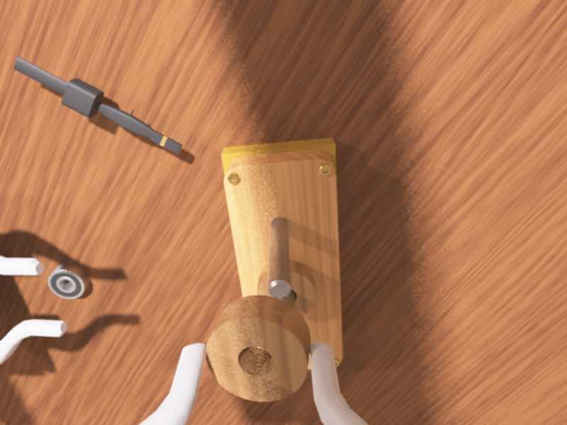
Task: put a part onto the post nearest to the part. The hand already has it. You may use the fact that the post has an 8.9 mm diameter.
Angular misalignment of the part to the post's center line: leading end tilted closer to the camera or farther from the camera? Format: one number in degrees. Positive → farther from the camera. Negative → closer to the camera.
+4

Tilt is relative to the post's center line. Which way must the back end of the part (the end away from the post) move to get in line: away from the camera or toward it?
Away from the camera

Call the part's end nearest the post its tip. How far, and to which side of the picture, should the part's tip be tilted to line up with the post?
9° to the left

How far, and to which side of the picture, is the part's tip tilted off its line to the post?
9° to the right
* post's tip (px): [279, 291]
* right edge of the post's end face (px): [288, 291]
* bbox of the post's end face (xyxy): [271, 284, 288, 297]
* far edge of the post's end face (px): [279, 297]
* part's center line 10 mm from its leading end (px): [257, 356]
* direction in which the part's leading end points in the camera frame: [0.14, -0.35, 0.93]
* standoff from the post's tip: 25 mm
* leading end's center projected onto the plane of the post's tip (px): [265, 290]
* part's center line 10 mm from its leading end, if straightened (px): [262, 358]
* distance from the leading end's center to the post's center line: 5 mm
